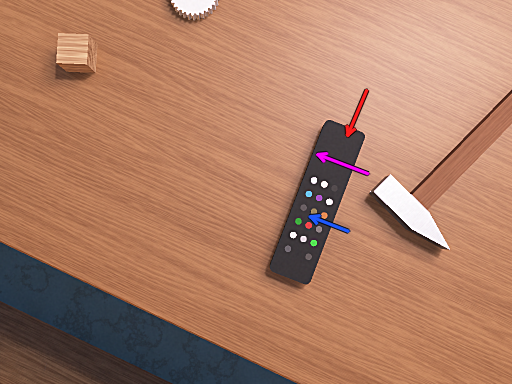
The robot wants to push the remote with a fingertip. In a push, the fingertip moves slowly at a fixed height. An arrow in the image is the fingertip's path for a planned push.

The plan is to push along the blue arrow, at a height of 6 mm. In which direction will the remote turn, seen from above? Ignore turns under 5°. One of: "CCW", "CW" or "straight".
CW

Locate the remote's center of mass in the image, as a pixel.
[316, 201]
